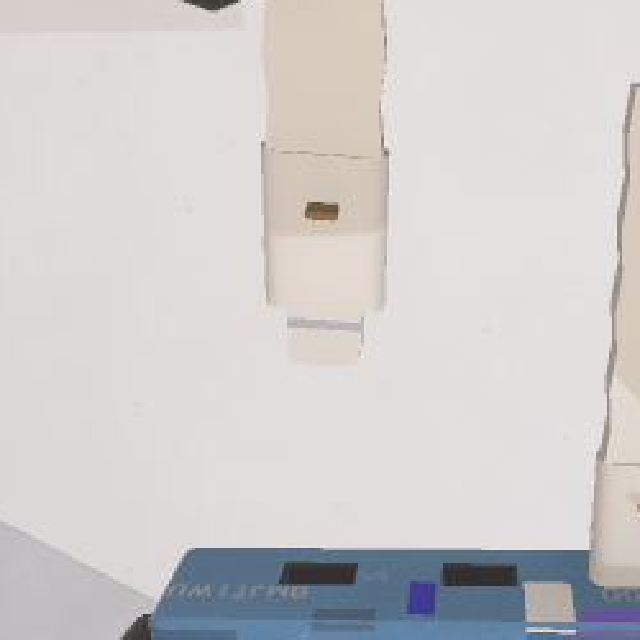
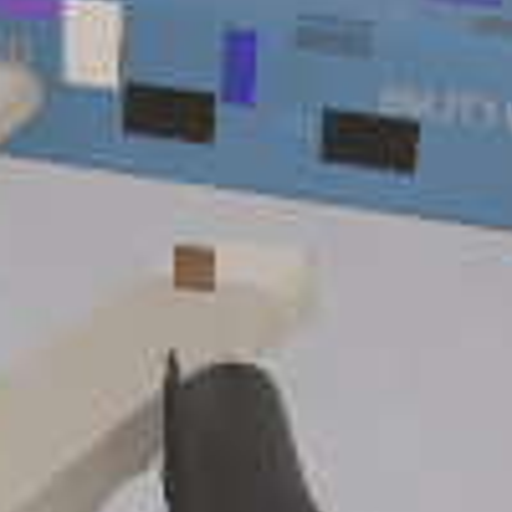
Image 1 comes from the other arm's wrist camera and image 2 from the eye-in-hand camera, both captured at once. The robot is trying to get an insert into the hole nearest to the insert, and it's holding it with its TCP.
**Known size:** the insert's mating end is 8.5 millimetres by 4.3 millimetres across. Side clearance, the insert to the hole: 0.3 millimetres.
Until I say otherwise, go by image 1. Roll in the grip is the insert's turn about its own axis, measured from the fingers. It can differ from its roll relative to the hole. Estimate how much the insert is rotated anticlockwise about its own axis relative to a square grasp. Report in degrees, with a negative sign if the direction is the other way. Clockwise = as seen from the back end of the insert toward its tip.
0
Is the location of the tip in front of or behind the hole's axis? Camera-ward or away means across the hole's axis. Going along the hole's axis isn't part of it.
behind
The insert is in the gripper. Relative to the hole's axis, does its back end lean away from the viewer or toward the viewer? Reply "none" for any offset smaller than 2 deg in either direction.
toward
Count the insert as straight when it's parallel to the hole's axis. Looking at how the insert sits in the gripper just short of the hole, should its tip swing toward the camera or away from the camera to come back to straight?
Its tip should swing 5° toward the camera.
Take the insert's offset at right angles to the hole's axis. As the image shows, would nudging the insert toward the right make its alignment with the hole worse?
Yes
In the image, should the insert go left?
Yes
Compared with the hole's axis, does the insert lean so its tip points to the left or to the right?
left
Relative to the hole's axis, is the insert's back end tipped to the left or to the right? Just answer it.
right
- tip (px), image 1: [325, 359]
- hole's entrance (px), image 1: [319, 573]
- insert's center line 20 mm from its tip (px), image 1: [325, 189]
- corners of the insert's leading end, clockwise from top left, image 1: [298, 351], [354, 355], [353, 366], [295, 363]
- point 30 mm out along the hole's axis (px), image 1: [300, 354]
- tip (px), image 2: [270, 264]
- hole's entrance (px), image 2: [368, 141]
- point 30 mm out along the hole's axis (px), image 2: [293, 241]
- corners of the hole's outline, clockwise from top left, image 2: [326, 112], [416, 124], [411, 170], [322, 158]
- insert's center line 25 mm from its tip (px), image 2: [164, 346]
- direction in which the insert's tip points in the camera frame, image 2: [0.43, -0.28, 0.86]
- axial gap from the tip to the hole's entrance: 28.3 mm
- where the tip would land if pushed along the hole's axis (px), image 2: [343, 168]
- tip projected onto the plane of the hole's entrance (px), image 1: [340, 561]
